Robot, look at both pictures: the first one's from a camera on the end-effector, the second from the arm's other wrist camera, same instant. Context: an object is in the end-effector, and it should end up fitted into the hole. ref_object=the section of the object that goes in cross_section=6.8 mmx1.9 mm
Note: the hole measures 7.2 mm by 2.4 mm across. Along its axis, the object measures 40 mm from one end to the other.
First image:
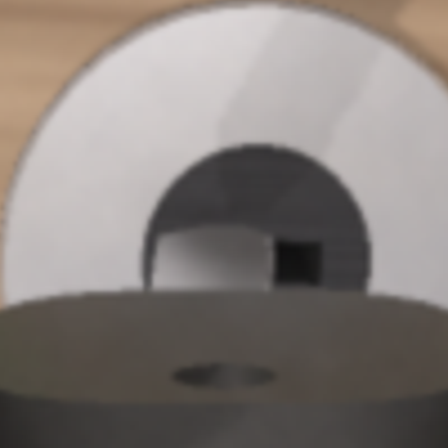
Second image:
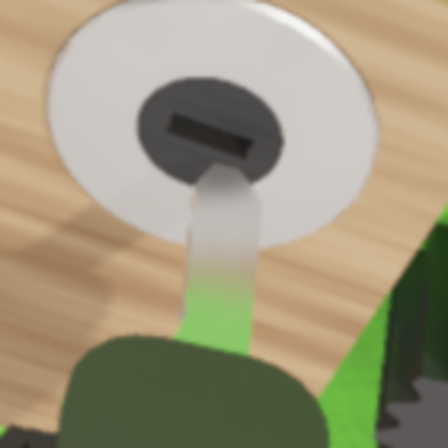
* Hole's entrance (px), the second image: (209, 135)
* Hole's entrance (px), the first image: (257, 260)
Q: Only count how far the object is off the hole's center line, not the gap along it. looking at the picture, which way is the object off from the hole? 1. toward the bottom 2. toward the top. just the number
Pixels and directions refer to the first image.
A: 2
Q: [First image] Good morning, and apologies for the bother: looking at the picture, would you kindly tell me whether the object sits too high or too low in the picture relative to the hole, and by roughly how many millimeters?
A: Too high, by 1.4 mm
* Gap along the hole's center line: 2.5 mm
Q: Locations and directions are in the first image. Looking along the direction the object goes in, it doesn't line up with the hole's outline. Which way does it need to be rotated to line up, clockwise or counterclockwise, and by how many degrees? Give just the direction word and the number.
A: clockwise 3.6
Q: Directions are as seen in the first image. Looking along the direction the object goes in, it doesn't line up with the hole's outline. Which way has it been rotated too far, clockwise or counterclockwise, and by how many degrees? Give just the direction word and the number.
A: counterclockwise 3.6
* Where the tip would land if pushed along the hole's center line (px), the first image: (220, 235)
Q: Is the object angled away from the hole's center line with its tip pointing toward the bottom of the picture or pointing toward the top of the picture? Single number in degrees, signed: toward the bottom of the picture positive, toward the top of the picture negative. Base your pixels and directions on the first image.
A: 0.6
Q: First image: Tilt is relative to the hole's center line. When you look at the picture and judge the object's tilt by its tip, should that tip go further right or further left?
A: The tip should go further left.
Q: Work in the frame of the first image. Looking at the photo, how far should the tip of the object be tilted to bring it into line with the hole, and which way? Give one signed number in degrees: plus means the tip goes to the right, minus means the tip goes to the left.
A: -4.1°
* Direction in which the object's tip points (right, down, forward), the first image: [0.00, 0.09, 1.00]
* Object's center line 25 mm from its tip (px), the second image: (197, 413)
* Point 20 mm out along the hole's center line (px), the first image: (294, 347)
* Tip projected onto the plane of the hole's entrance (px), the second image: (228, 153)
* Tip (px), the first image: (224, 244)
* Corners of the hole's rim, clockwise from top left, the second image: (173, 111), (254, 140), (245, 159), (165, 131)
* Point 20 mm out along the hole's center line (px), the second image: (170, 313)
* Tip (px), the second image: (223, 174)
